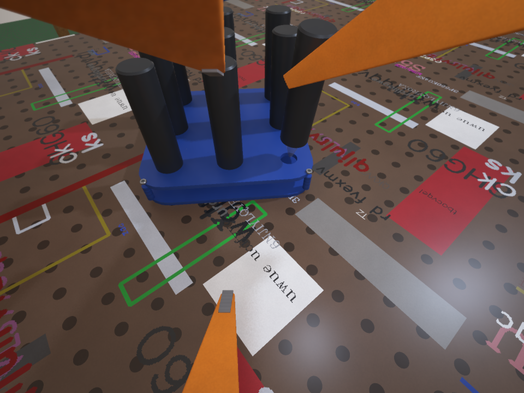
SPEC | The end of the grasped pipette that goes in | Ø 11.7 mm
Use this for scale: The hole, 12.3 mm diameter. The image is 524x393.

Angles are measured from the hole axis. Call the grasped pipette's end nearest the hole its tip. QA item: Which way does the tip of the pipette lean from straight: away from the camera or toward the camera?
The tip leans 4° away from the camera.
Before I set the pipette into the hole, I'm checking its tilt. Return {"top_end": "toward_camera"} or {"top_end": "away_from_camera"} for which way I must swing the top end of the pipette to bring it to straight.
{"top_end": "away_from_camera"}
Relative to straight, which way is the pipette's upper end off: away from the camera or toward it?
Its upper end is off toward the camera.
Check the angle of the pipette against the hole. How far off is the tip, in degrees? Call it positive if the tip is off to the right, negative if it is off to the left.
-4°
